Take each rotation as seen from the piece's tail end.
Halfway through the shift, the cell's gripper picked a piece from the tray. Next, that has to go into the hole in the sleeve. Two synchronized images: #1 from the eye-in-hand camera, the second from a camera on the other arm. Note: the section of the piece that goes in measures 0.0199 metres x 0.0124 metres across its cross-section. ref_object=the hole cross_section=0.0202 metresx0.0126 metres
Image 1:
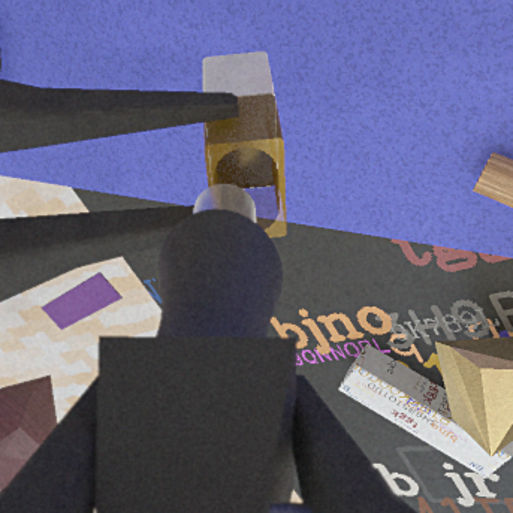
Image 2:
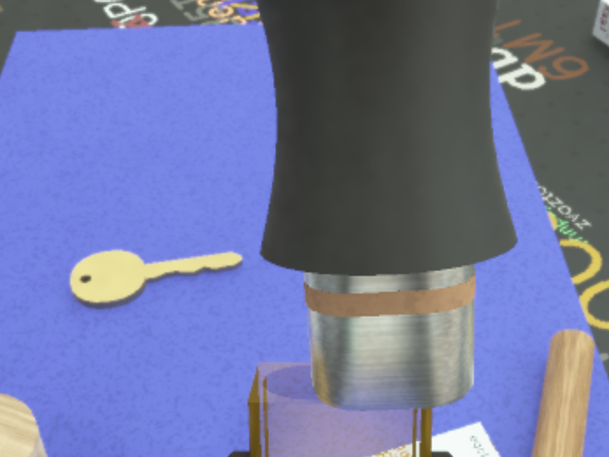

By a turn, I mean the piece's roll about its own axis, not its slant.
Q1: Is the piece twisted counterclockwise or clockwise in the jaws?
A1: counterclockwise

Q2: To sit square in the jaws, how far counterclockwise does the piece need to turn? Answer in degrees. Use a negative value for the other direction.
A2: -5

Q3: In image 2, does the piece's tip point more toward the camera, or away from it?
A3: away
